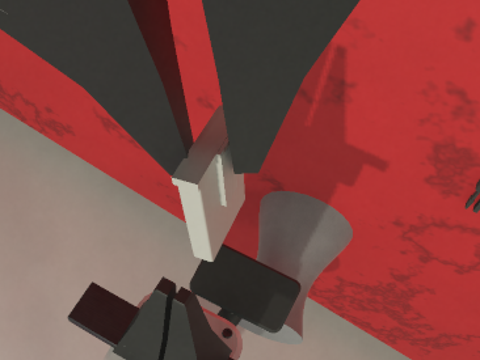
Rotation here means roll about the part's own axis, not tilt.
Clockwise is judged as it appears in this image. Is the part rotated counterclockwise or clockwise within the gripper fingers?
clockwise

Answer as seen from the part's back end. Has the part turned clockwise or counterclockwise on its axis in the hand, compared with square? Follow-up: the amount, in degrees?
clockwise, 21 degrees

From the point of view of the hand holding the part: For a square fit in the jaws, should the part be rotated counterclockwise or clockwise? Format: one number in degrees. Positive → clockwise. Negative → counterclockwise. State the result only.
-21

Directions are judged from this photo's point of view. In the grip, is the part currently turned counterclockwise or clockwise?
clockwise
